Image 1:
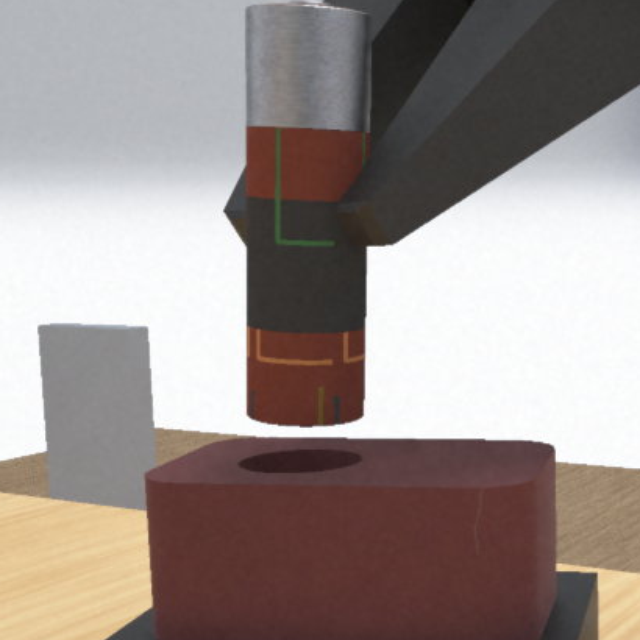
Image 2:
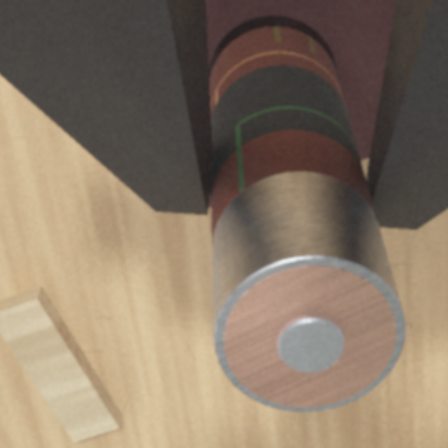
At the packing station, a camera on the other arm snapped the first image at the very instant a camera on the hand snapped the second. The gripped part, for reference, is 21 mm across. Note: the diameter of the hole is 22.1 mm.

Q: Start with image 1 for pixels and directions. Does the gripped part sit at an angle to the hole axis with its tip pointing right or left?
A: Left
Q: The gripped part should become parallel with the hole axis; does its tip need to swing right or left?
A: Right
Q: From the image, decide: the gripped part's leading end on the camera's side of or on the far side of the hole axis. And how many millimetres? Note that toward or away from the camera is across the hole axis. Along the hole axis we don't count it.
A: Far side, 1.0 mm
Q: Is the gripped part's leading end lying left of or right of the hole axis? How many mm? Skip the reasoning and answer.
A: Right, 1.2 mm
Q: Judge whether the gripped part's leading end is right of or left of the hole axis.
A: Right
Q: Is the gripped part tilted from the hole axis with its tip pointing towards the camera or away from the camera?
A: Away
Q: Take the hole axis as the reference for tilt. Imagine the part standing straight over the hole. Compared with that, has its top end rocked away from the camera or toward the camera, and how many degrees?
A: Toward the camera, 4 degrees.
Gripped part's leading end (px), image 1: [305, 415]
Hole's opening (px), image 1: [300, 460]
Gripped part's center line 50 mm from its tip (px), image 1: [308, 132]
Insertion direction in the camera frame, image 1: [0.01, 0.99, 0.14]
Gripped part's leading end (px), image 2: [273, 89]
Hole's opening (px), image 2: [273, 80]
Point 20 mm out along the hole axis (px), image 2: [270, 128]
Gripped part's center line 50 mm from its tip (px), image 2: [296, 246]
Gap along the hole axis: 8.0 mm
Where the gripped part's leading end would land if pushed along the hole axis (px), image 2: [274, 71]
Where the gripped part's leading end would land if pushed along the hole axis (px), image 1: [307, 459]
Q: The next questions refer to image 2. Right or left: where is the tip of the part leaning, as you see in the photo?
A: left
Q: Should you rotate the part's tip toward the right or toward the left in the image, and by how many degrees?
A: Toward the right, 5°
